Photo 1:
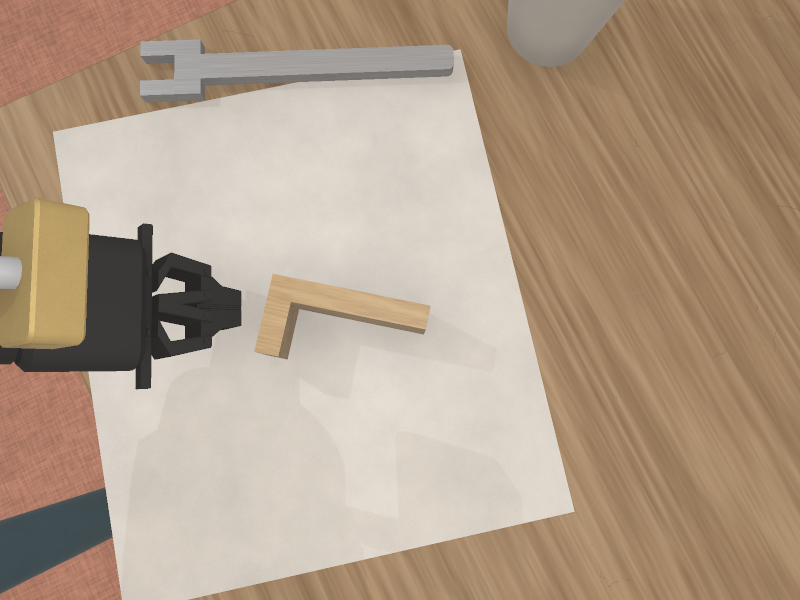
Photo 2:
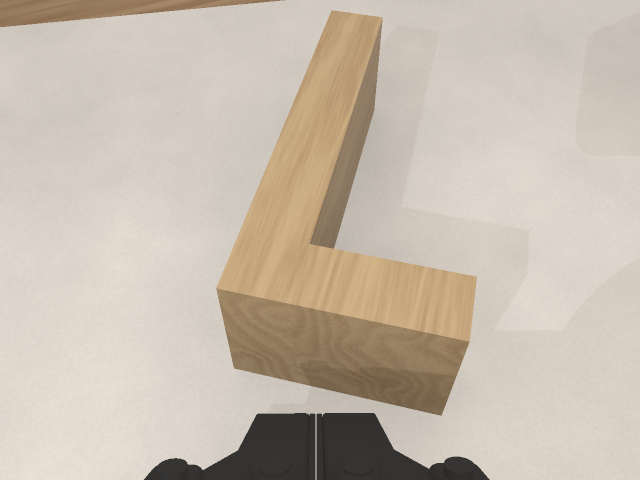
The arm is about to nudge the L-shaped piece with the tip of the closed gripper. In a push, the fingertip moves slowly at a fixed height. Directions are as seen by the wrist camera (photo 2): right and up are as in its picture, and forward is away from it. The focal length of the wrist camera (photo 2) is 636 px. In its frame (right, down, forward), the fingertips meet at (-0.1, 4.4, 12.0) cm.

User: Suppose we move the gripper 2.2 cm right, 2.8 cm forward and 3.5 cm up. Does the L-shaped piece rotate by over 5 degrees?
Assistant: Yes

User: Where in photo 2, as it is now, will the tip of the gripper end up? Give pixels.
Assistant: (413, 275)
